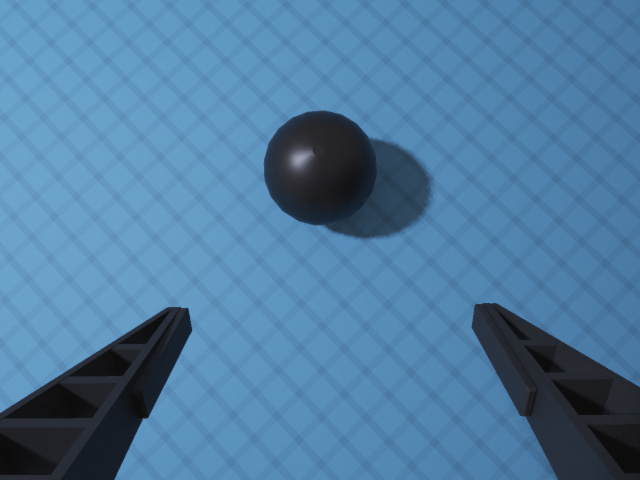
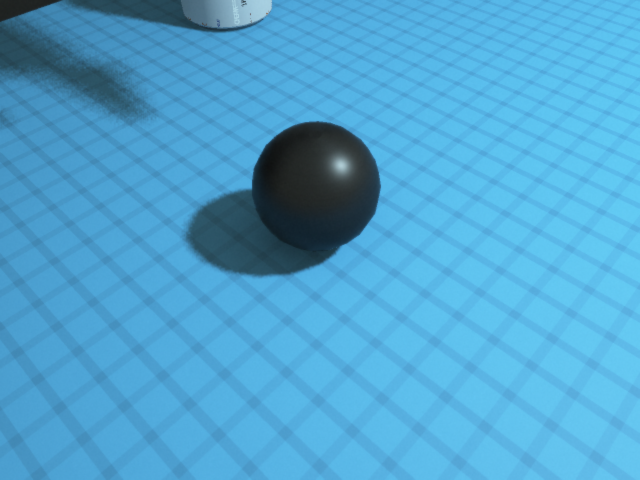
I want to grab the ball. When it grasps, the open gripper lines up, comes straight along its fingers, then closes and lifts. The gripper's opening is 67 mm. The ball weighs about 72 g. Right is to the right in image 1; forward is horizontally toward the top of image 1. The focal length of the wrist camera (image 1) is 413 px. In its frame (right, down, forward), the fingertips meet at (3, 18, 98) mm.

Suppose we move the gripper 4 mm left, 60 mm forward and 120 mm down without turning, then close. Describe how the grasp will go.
It's held firmly, and lifts cleanly.

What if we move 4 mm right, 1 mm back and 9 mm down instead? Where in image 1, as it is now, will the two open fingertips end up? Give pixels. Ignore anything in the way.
(216, 321) and (475, 318)

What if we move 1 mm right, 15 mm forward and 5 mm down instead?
(204, 259) and (469, 255)
